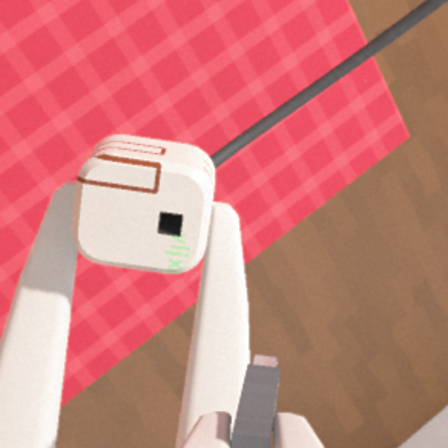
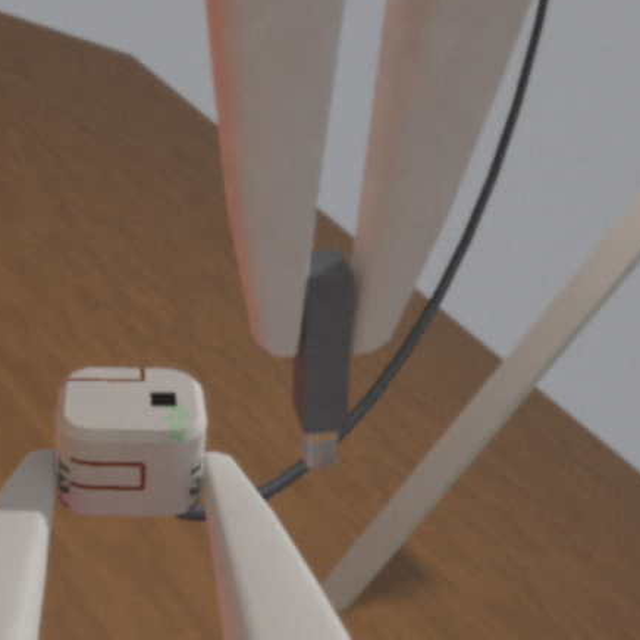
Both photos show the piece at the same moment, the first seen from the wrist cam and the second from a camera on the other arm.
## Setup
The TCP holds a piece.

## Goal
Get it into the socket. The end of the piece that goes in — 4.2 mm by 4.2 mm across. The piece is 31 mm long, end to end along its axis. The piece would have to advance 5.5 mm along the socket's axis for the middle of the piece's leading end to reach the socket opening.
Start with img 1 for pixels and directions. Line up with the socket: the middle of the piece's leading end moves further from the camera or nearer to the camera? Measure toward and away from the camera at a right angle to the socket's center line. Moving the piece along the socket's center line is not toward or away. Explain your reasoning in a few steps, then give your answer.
Img 1: leading end at (265, 365), socket at (170, 224)
Img 2: leading end at (318, 458), socket at (163, 399)
Let g be the gap along the axis, d the offset away from img 1's camera, and s the offset to the right in img 1
s ≈ 19.1 mm
In img 1 it looks 21.5 mm out along the axis: 0.33 g + 0.93 d - 0.16 s = 21.5
In img 2 it looks -7.1 mm out along the axis: 0.84 g - 0.54 d + 0.08 s = -7.1
Solving: g = 5.5 mm, d = 24.5 mm
So: nearer

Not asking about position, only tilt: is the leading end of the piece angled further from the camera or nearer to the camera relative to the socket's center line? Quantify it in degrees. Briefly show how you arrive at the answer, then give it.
Leading end at (265, 365)
20 mm back along its center line: (255, 420)
If it were straight, that would be at (267, 422)
The difference has a component of 0.4 px nearer to the camera
At about 5.34 px/mm, that's 0.4 / 5.34 = 0.1 mm
Its tail end leans asin(0.1 / 20) = 0° that way
So: 0°

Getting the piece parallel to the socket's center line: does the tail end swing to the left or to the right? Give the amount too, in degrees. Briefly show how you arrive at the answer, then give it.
Leading end at (265, 365)
20 mm back along its center line: (255, 420)
If it were straight, that would be at (267, 422)
The difference has a component of 12.2 px to the left
At about 6.07 px/mm, that's 12.2 / 6.07 = 2.0 mm
Its tail end leans asin(2.0 / 20) = 6° that way, so its leading end points to the right
So: right, 6°

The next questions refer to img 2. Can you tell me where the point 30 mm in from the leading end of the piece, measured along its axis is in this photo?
(322, 267)

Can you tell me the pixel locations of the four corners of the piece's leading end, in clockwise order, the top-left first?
(300, 451), (329, 448), (336, 466), (307, 469)

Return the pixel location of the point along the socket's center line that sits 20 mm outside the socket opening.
(168, 291)

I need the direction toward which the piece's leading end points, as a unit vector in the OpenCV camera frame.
[0.07, 0.90, 0.44]

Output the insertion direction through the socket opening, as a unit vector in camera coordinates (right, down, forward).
[-0.03, 0.90, 0.44]

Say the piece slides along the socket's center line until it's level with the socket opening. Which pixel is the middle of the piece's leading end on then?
(313, 489)

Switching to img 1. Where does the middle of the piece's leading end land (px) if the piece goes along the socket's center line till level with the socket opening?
(264, 352)

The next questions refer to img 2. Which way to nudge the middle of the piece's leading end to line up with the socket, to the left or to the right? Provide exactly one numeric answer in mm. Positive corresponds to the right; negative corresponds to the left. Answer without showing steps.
-24.4

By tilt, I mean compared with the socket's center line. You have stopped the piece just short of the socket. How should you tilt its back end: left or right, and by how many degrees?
Right, 6°
